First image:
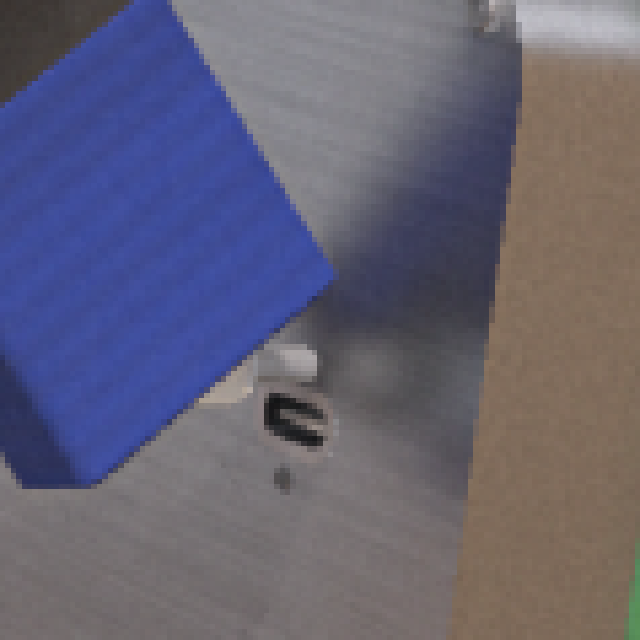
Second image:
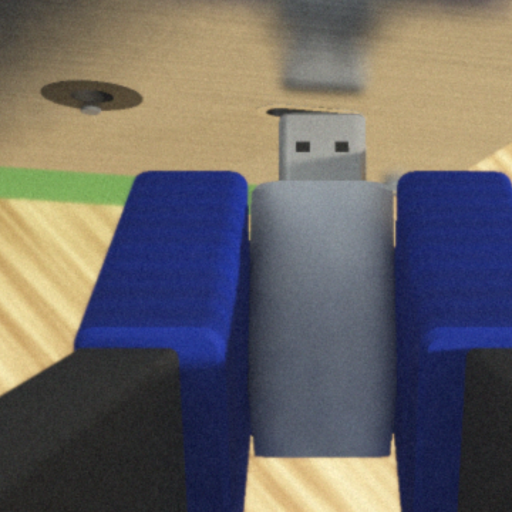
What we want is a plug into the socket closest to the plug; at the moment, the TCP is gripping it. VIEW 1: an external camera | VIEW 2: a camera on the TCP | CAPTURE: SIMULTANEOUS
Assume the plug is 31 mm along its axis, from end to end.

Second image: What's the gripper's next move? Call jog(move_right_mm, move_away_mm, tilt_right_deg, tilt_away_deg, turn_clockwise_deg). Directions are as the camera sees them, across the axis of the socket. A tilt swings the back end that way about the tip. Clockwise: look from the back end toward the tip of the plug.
jog(-1.1, 3.9, -1, -1, 13)
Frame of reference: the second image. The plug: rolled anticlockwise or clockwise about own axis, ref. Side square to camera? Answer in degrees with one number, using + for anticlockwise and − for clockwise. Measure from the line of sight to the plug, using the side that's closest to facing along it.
0
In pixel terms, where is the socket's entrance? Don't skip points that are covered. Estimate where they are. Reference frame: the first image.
(294, 420)
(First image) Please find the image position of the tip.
(289, 366)
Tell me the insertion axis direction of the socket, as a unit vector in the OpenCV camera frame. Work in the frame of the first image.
[0.92, 0.14, 0.37]
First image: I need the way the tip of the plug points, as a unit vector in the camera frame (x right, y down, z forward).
[0.91, 0.13, 0.39]
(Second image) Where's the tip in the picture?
(322, 116)
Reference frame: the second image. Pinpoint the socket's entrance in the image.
(310, 114)
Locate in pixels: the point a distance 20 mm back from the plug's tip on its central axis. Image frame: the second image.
(322, 328)
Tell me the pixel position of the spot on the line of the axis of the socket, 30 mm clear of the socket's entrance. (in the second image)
(303, 428)
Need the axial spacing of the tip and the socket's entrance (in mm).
1.3
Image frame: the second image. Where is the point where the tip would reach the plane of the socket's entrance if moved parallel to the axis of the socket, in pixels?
(322, 103)
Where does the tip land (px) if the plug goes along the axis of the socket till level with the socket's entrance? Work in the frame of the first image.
(303, 367)
